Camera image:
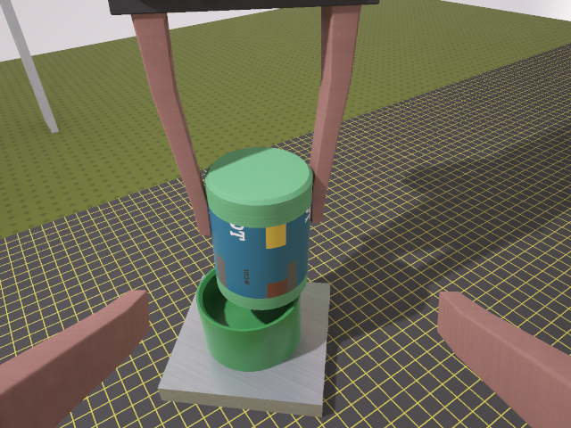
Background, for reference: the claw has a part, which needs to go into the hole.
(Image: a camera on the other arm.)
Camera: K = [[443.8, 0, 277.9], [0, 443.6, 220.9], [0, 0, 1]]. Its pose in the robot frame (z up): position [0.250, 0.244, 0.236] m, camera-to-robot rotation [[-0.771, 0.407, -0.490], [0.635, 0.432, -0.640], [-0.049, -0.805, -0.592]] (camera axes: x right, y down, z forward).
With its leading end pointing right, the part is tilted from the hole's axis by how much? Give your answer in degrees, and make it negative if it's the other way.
-3

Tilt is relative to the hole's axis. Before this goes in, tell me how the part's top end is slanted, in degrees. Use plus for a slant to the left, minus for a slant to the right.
-3°

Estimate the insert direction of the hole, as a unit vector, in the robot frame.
[0.00, 0.00, -1.00]

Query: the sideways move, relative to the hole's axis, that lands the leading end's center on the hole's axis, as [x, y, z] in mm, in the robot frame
[11.0, 0.2, 0.0]

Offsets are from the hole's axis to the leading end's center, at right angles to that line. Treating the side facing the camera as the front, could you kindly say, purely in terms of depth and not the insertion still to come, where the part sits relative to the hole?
Behind it

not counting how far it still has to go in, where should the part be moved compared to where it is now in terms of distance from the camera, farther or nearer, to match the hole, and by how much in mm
nearer, 6.1 mm

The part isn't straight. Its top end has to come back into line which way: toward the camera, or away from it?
away

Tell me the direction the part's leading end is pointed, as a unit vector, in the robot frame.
[0.02, -0.05, -1.00]

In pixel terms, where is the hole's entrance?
[248, 290]

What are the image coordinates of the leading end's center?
[262, 277]

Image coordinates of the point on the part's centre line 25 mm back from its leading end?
[261, 246]

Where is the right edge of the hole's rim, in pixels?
[294, 284]

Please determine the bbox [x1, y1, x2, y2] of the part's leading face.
[220, 250, 303, 309]

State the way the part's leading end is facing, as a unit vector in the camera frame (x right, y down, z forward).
[0.00, 0.79, 0.61]

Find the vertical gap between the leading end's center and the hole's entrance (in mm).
2.6 mm

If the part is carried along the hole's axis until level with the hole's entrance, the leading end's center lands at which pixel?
[262, 281]
